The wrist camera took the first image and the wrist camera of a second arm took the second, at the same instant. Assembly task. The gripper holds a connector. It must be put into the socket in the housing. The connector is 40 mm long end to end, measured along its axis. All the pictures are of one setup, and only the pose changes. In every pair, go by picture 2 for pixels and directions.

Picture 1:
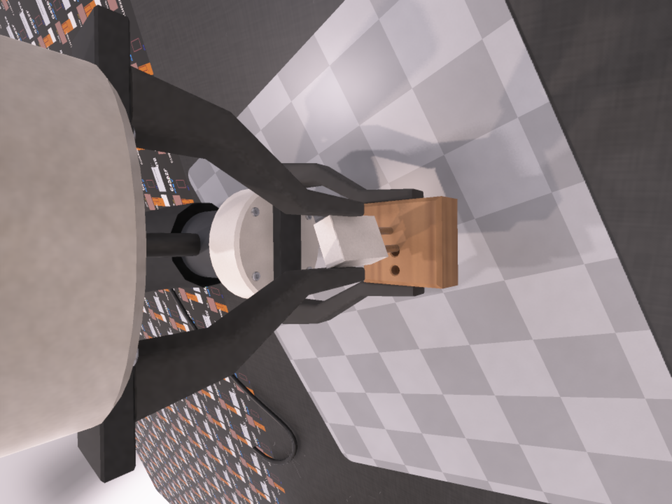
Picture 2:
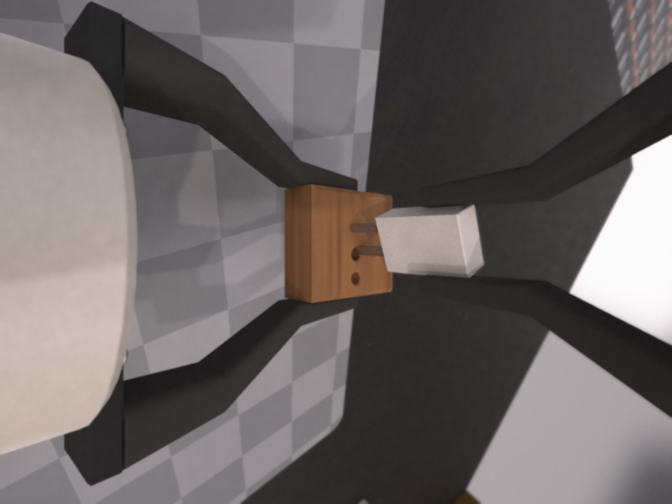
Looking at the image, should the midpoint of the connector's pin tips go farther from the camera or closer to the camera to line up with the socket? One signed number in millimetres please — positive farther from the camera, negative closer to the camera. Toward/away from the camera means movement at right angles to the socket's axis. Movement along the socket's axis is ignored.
0.8
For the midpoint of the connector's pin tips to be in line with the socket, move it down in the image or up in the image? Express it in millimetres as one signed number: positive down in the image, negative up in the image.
9.1
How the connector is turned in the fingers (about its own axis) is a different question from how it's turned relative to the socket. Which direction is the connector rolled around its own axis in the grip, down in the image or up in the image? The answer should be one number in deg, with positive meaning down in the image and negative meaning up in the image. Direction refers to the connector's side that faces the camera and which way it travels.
21
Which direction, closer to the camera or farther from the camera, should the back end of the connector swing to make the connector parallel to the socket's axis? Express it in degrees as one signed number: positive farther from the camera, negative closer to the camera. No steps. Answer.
0
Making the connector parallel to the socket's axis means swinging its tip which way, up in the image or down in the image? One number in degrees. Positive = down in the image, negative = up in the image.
1
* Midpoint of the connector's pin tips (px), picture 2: (356, 239)
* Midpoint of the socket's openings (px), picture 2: (356, 266)

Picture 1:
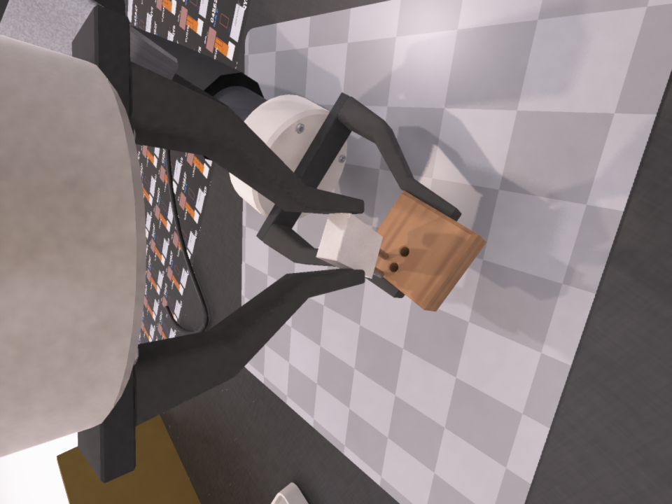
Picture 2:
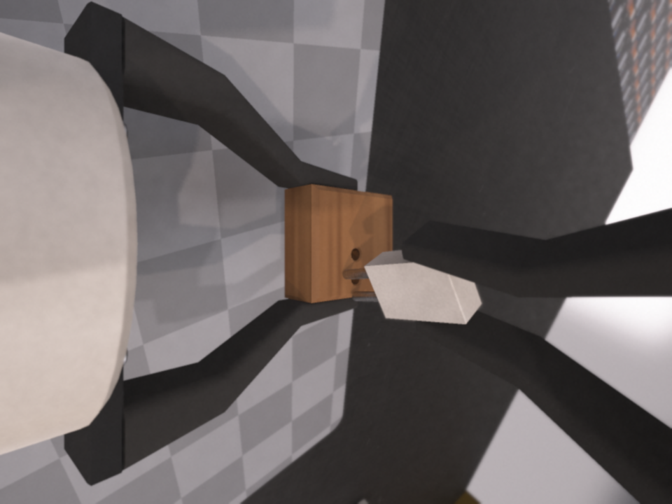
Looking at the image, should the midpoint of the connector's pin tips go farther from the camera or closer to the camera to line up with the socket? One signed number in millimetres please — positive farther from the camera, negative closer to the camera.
3.1
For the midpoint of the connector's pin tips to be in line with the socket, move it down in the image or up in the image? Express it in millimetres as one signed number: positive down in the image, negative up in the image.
-6.3
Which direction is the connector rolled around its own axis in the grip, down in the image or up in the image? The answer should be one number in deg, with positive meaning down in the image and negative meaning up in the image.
-8
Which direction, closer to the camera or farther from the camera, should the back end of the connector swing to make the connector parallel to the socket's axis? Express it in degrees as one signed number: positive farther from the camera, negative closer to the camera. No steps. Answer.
3
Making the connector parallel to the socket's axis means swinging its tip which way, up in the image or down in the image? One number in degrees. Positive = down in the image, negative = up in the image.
-5
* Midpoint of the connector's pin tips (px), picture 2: (351, 285)
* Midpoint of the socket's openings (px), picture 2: (356, 266)

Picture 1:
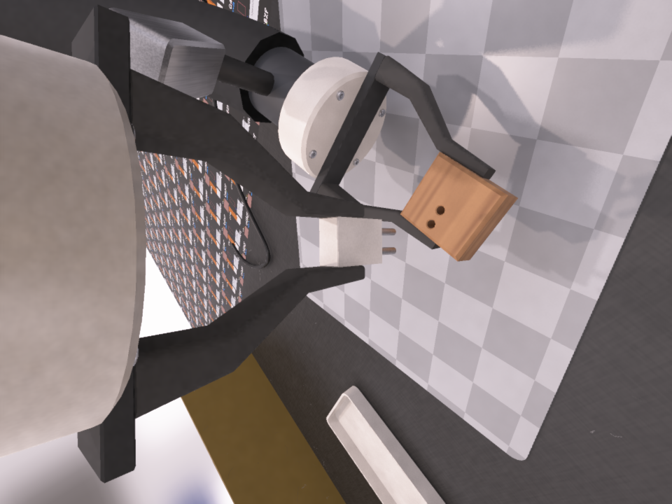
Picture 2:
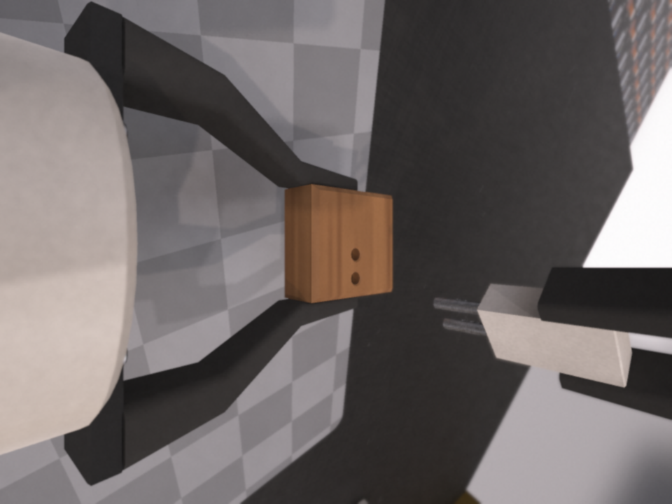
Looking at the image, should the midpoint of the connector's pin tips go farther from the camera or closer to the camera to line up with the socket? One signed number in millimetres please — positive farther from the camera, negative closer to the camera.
-5.0
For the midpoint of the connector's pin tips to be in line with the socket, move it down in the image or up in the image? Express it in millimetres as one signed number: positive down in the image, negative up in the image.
-11.1
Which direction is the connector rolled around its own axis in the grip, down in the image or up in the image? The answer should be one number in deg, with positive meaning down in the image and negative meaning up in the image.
0
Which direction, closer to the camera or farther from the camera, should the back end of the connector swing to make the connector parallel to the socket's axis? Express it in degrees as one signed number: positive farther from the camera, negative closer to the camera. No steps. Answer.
0
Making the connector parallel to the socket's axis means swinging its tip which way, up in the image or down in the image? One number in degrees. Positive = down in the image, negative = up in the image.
0
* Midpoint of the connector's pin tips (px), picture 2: (441, 312)
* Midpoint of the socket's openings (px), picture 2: (356, 266)

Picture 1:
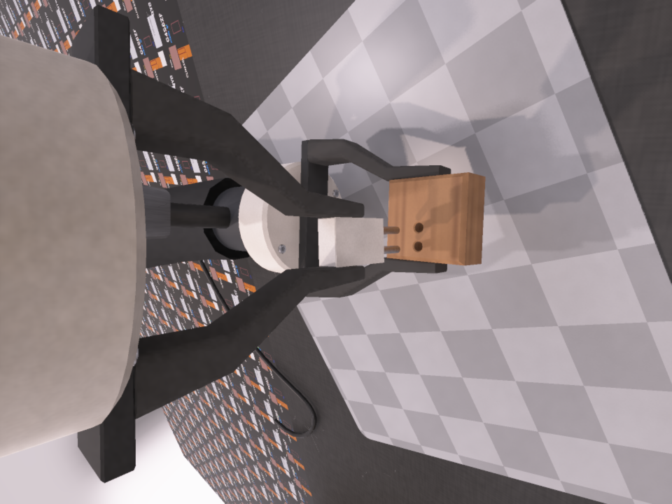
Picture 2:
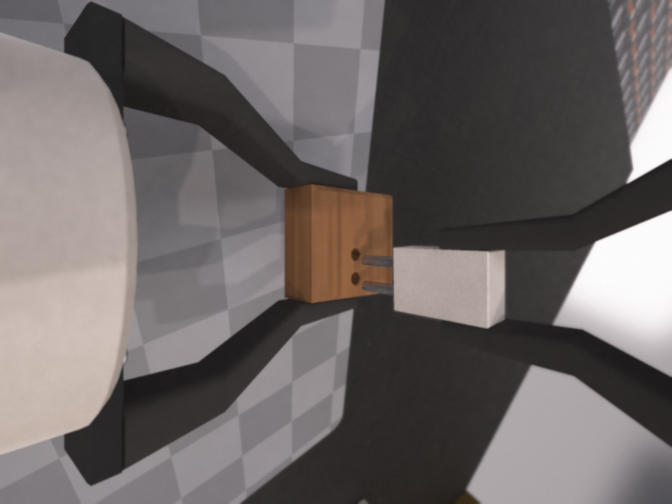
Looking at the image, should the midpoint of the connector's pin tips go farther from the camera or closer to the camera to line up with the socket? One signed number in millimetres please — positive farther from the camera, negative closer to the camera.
4.6
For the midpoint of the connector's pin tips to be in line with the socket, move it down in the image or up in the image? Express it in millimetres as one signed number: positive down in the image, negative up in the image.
-1.9
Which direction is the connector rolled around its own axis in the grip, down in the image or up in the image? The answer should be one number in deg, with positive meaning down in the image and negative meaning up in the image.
0
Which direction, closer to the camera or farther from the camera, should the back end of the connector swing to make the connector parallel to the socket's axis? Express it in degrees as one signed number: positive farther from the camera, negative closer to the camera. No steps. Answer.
-1
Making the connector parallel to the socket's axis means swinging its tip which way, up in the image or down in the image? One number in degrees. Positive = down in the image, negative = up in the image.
1
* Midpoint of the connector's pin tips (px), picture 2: (364, 272)
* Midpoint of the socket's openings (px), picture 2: (356, 266)

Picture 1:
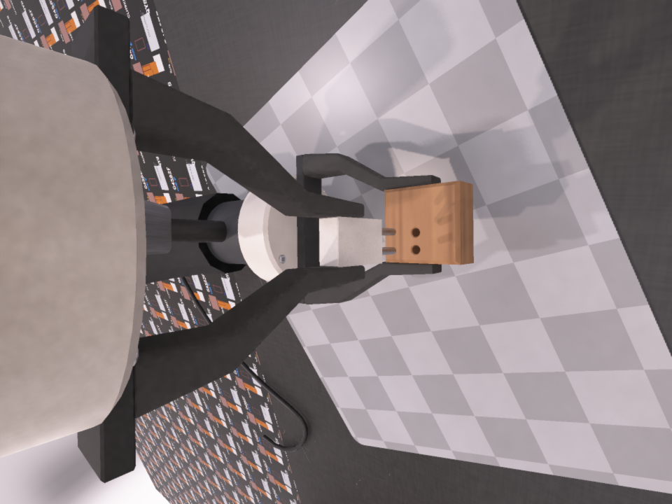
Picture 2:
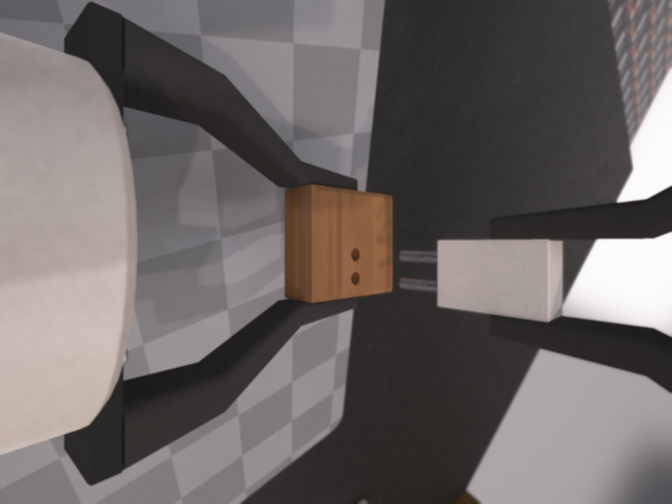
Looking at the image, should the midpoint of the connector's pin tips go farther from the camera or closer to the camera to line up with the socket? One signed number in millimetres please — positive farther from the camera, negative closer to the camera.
0.0
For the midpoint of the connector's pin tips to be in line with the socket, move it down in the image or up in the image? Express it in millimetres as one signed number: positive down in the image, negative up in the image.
0.0
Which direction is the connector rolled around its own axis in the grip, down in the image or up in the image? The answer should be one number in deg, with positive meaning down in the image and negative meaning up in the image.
0
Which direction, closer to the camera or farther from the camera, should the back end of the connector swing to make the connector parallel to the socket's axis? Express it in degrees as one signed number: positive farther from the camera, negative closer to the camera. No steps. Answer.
0
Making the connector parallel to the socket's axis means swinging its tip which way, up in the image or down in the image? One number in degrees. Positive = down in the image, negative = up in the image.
0
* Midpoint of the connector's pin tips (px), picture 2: (402, 269)
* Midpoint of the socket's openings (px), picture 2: (356, 266)

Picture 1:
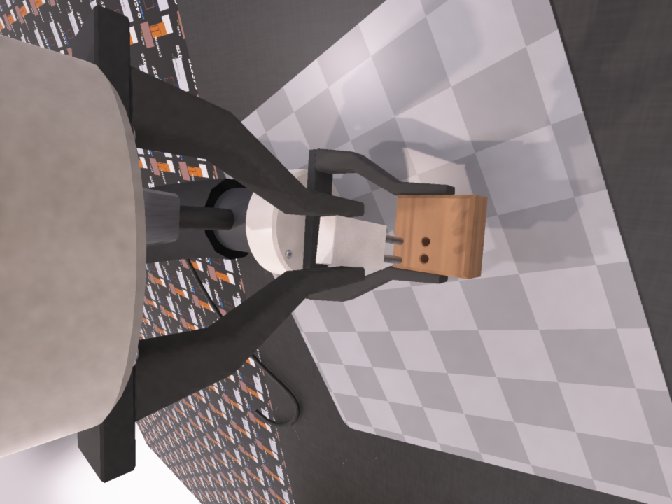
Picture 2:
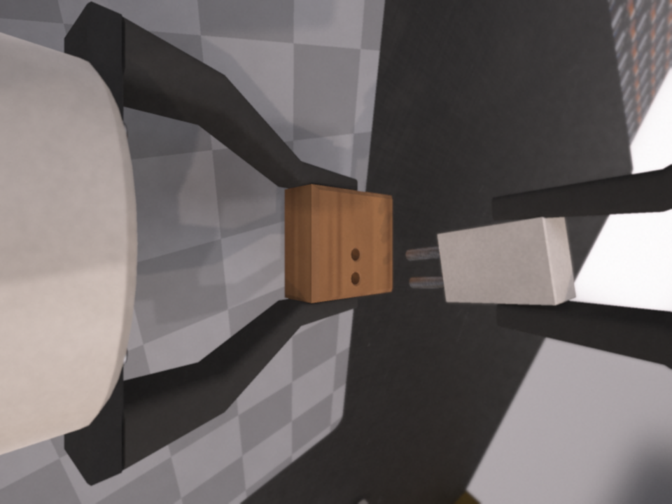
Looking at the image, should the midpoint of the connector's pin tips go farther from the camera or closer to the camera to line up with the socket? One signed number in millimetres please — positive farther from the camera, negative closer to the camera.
-0.3
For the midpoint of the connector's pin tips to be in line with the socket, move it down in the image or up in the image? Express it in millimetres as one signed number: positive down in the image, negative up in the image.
0.3
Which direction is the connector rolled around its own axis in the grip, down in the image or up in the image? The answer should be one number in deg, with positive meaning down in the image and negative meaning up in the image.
-1
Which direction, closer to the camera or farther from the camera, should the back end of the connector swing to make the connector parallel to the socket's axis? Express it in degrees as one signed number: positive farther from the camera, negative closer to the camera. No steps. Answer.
9
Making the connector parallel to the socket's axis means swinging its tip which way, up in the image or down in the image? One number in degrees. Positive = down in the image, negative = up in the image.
-6
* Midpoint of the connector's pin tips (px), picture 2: (411, 268)
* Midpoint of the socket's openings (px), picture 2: (356, 266)
